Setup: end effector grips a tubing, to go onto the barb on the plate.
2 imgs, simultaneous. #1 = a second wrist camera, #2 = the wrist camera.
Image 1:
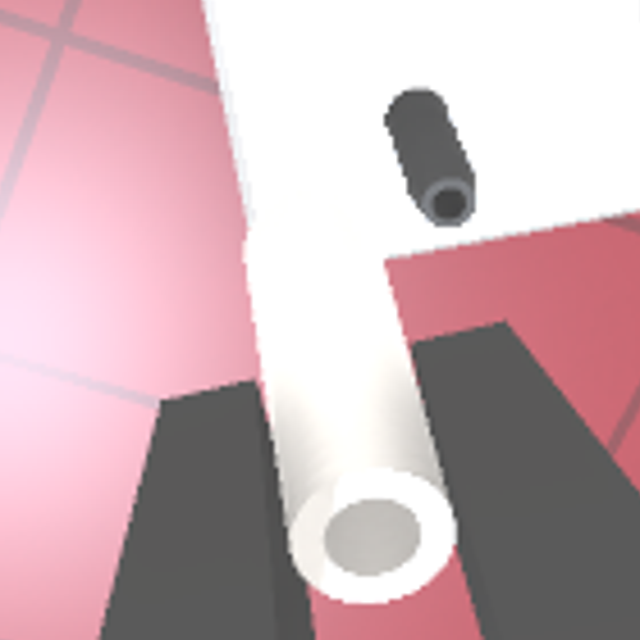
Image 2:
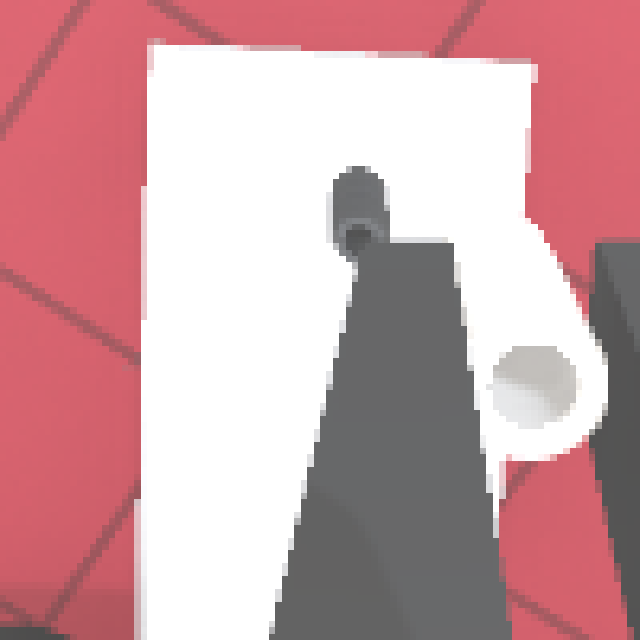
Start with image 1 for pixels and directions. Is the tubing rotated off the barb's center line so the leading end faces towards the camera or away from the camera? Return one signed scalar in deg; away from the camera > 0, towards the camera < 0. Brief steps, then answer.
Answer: Leading end at [310, 246]
30 mm back along its center line: [366, 507]
If it were straight, that would be at [362, 484]
The difference has a component of 23.2 px away from the camera
At about 15.38 px/mm, that's 23.2 / 15.38 = 1.5 mm
Its back end leans asin(1.5 / 30) = 3° that way, so its leading end points towards the camera
Answer: -3
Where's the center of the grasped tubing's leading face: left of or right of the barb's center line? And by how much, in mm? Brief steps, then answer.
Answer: Leading end at [310, 246], barb at [449, 204]
Gap along the axis ≈ 3.6 mm
Pushed straight on, it lands at [305, 223]
Its miss has a component of 143.8 px left
Scale that way ≈ 14.7 px/mm
Offset = 143.8 / 14.7 = 9.8 mm
Answer: Left, 9.8 mm
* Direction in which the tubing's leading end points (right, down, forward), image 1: [-0.04, -0.52, 0.85]
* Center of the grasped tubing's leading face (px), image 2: [491, 266]
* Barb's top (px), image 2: [359, 240]
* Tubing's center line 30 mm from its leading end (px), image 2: [528, 373]
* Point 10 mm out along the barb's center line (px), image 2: [359, 275]
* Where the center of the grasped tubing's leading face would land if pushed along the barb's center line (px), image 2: [488, 254]
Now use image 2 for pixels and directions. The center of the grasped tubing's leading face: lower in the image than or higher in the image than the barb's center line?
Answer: Lower
